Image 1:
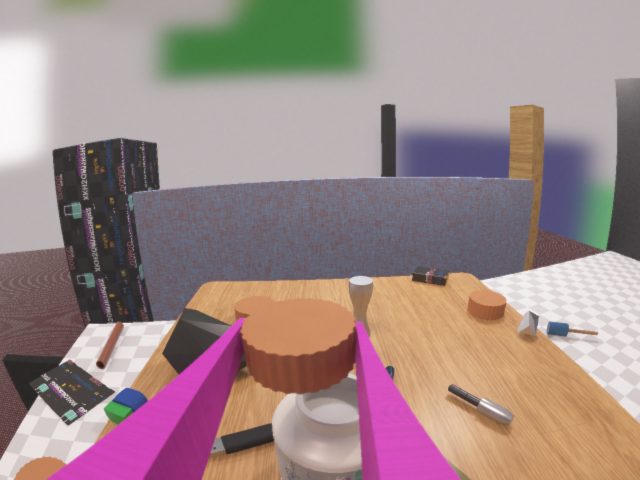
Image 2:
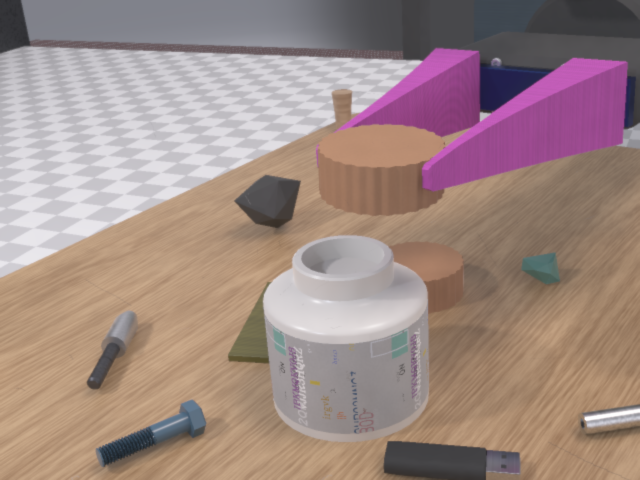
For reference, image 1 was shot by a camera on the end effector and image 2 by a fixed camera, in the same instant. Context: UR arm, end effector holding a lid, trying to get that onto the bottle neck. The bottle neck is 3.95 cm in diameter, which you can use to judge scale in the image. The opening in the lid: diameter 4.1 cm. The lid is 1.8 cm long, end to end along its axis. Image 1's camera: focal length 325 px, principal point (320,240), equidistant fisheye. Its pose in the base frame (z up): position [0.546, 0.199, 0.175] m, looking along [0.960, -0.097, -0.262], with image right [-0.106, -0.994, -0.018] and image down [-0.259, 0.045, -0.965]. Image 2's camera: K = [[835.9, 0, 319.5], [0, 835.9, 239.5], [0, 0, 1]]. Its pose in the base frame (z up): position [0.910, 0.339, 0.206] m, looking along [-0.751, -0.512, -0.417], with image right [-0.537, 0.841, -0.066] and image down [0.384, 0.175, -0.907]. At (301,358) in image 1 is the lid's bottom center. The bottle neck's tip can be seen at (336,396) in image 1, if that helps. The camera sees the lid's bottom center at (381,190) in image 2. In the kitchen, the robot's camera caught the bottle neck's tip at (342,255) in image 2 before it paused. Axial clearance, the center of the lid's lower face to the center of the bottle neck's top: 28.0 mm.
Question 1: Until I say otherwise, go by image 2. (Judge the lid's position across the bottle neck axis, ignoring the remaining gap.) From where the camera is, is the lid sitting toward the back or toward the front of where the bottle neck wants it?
front
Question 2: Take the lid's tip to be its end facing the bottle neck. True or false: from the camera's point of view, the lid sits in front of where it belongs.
True
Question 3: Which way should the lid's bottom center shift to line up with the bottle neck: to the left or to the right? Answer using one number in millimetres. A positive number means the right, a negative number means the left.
-15.9
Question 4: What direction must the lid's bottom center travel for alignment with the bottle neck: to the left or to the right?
Left
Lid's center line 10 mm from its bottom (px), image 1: (299,339)
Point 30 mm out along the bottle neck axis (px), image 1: (336,346)
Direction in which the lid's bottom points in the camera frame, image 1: [0.05, 0.96, 0.26]
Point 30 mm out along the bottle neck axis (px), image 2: (338,183)
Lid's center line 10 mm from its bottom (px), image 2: (381,164)
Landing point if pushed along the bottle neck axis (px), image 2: (384,258)
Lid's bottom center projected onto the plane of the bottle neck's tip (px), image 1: (304,405)
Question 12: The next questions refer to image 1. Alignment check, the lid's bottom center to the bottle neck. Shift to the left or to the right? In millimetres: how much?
15.2 mm right
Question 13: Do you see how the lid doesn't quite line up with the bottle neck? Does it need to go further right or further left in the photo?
It needs to go further right.
